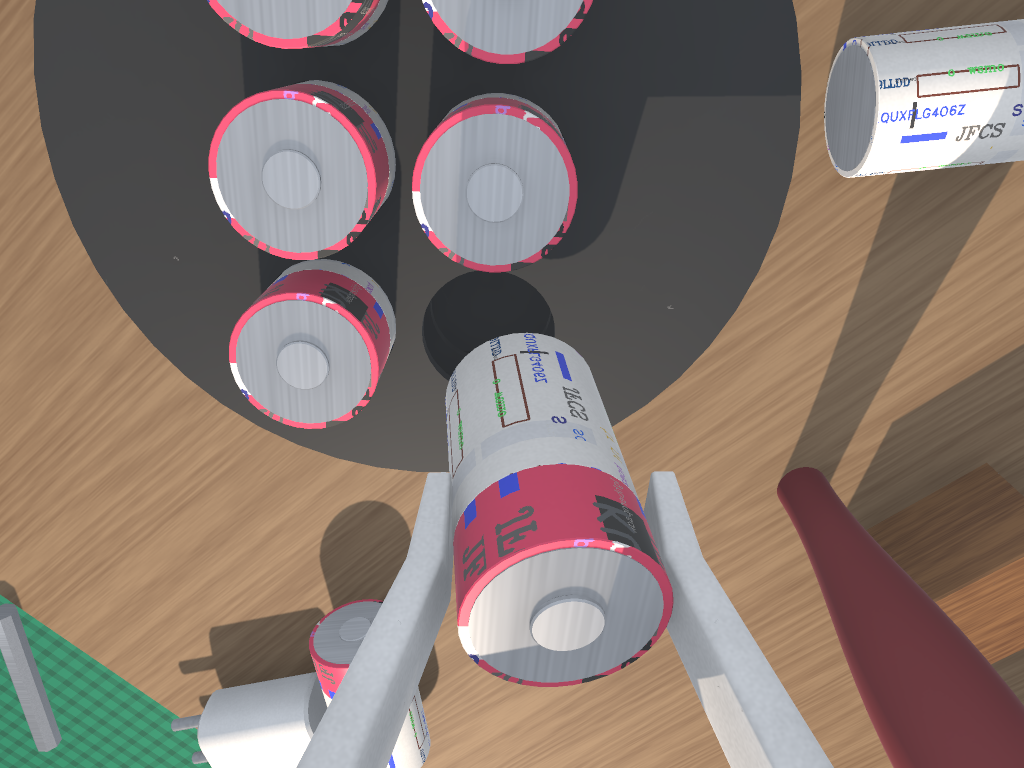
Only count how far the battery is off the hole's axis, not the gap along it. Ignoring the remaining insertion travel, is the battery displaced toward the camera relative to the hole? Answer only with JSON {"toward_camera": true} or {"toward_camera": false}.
{"toward_camera": false}

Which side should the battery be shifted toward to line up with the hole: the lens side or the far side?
the lens side

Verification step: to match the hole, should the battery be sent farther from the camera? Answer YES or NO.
NO

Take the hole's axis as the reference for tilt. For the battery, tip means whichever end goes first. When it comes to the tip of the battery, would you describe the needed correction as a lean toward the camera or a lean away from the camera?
Away

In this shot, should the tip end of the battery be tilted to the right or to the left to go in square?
It should be tilted to the right.

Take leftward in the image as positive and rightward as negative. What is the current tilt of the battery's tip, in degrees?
7°

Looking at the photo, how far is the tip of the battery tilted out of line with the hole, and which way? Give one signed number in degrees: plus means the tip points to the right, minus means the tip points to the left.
-7°

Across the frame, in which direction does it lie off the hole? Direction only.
right

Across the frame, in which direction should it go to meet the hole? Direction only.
left
